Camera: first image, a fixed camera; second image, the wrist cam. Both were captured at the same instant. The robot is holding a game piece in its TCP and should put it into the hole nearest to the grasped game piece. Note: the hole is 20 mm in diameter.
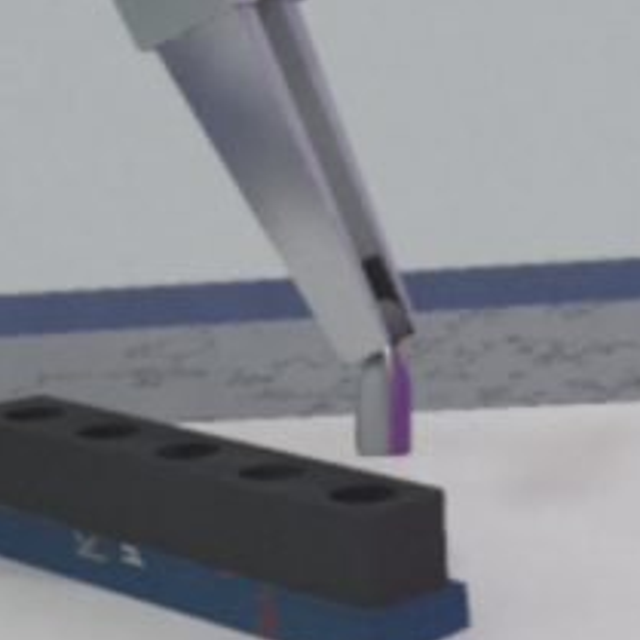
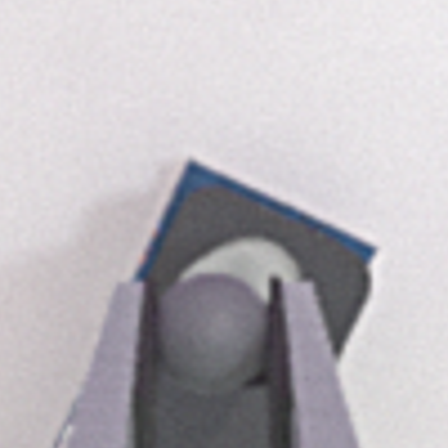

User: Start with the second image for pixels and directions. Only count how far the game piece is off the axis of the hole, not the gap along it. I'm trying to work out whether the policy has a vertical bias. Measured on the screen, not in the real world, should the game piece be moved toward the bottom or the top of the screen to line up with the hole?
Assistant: Bottom

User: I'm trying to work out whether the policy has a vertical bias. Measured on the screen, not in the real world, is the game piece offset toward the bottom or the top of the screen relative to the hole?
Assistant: Top

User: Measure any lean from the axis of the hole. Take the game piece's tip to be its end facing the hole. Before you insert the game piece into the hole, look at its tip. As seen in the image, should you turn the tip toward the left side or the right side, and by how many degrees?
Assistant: The left side, 8 degrees
